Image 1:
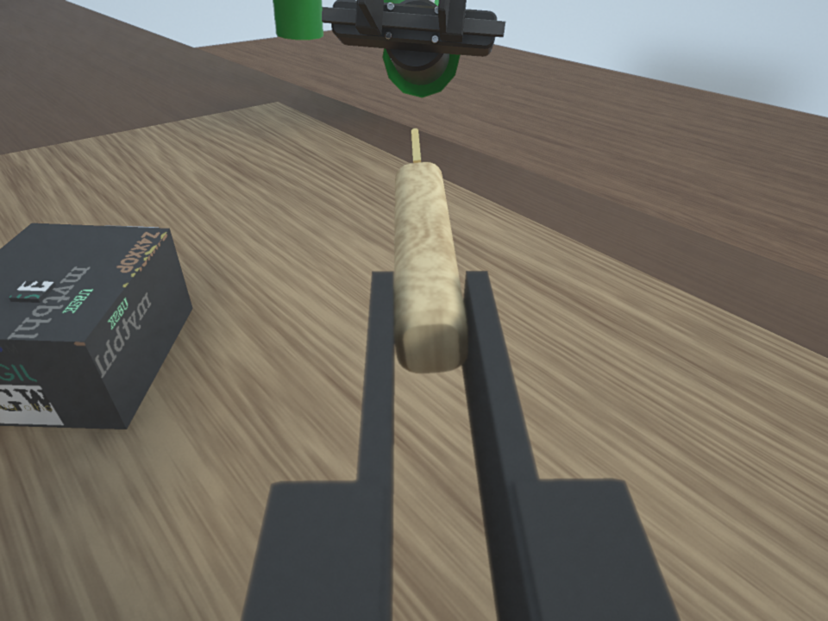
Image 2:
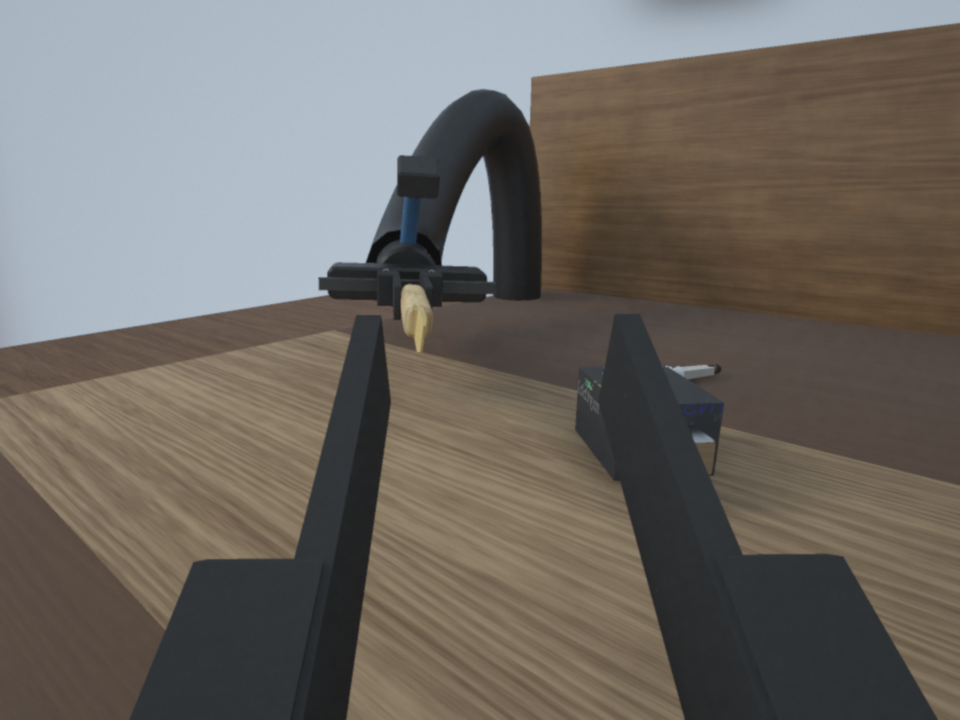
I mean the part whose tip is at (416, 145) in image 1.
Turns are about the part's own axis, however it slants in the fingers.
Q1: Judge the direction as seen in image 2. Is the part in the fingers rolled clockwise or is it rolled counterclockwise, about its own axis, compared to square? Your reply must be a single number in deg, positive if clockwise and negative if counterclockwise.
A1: 6

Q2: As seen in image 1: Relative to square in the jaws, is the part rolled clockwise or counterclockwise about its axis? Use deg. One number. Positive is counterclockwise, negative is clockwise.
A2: 6

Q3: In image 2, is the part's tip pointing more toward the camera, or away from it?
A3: toward

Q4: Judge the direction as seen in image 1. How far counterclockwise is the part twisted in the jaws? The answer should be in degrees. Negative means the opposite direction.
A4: 6

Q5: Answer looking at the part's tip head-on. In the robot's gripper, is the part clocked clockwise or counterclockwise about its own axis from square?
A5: clockwise
